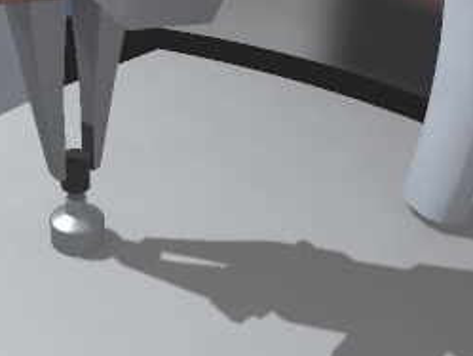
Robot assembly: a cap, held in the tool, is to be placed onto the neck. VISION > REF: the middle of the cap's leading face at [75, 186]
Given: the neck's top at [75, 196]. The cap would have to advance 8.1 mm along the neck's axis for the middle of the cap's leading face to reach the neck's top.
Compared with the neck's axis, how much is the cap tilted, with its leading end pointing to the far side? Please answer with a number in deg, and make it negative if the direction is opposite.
0
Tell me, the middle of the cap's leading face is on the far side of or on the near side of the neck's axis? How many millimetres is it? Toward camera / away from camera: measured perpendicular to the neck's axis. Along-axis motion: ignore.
Hard to tell from this view: somewhere between 9.0 mm to the near side and 1.0 mm to the far side. A closer look or another angle would help.
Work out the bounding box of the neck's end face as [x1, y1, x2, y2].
[65, 190, 86, 202]
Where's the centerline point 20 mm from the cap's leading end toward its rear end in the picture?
[74, 159]
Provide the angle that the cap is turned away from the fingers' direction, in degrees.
0°
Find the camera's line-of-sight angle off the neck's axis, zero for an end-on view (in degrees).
57°
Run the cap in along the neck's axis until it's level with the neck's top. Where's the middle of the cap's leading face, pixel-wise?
[76, 196]
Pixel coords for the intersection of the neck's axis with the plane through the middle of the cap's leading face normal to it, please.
[75, 186]
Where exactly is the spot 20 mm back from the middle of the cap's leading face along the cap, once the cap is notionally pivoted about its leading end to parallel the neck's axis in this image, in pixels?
[74, 159]
